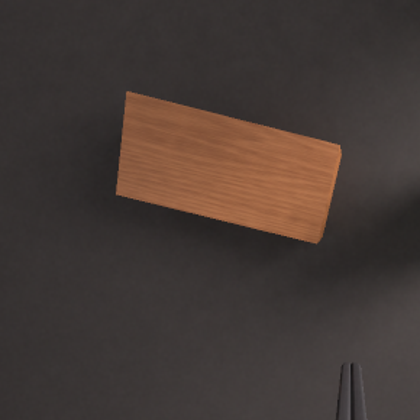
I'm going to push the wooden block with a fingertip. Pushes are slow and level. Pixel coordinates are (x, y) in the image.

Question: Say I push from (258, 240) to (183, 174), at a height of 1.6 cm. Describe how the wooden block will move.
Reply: It slides, and turns clockwise by about 15° (seen from above).
